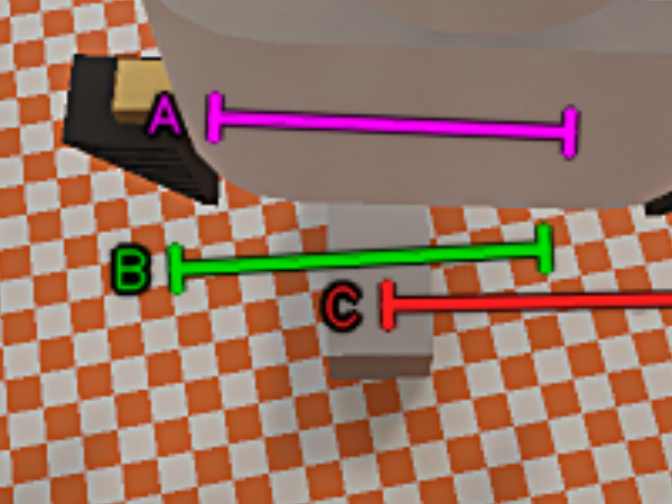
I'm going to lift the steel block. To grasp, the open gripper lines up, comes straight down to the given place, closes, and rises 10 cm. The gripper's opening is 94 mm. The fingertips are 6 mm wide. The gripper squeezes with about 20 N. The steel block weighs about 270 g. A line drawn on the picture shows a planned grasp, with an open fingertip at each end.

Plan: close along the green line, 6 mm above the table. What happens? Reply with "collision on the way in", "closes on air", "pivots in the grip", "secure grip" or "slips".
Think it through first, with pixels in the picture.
Open fingertips: (175, 268) and (544, 248)
Way in: clear.
The fingers overlap it by 18 mm from their tips.
Width at the pads: 24 mm
Once gripped, the pads press on it head-on.
Weight: about 270 g
Center of mass: (377, 255), 2 mm horizontally from the middle of where it's gripped
The pads can hold that.
Answer: secure grip
